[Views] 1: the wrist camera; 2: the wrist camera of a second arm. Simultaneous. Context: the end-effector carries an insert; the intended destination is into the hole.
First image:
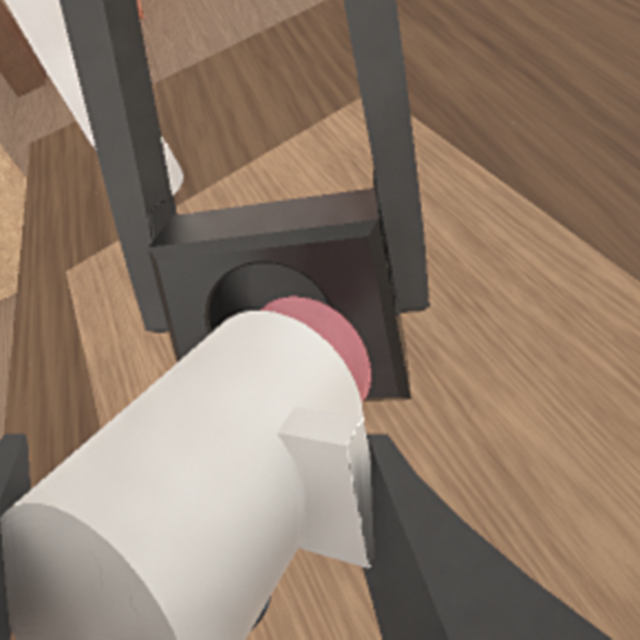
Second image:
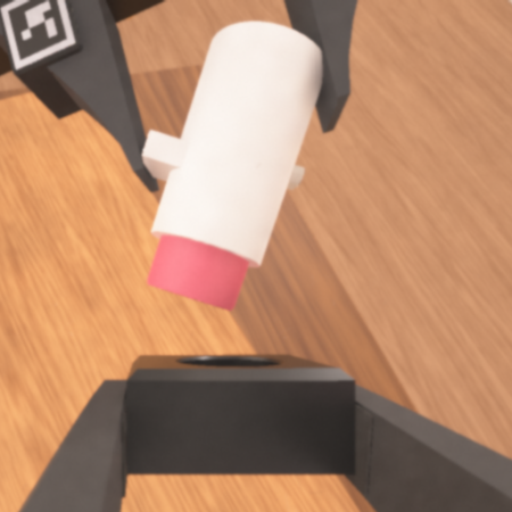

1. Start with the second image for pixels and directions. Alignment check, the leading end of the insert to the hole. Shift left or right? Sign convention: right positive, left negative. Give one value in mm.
+9

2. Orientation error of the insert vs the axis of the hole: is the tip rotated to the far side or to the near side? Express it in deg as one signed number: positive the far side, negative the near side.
+1

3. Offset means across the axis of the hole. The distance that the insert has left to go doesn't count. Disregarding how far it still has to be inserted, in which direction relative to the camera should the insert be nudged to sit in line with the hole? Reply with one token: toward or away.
away

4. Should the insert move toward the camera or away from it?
away

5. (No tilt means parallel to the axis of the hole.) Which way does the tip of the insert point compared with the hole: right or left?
Left

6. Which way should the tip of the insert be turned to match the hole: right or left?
Right

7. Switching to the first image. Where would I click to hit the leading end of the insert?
(310, 354)

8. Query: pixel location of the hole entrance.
(268, 323)

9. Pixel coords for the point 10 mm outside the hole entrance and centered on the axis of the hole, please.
(260, 351)

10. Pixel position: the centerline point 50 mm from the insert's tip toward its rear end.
(118, 584)

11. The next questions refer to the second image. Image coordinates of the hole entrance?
(228, 360)

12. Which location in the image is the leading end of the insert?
(188, 297)

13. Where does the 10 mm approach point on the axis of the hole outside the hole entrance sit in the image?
(228, 319)

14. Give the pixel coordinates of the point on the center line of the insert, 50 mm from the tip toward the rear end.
(258, 86)

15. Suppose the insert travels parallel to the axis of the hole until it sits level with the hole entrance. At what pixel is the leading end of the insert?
(189, 361)

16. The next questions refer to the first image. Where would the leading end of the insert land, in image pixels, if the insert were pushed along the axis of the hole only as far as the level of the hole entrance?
(316, 311)

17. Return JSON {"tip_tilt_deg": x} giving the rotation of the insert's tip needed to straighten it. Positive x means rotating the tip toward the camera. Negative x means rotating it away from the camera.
{"tip_tilt_deg": -4}

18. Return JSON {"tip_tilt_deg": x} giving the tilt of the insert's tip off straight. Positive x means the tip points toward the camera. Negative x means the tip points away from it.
{"tip_tilt_deg": 4}

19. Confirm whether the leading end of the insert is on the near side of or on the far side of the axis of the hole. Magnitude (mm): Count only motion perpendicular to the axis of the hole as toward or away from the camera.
near side, 5 mm

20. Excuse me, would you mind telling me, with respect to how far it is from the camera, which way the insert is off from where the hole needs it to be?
Too near the camera

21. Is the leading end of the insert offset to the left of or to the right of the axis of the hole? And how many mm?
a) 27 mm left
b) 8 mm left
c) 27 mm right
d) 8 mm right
d

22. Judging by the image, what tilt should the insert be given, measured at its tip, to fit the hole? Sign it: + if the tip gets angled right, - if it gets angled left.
-18°

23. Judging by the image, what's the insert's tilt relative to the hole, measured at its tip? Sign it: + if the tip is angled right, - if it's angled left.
18°
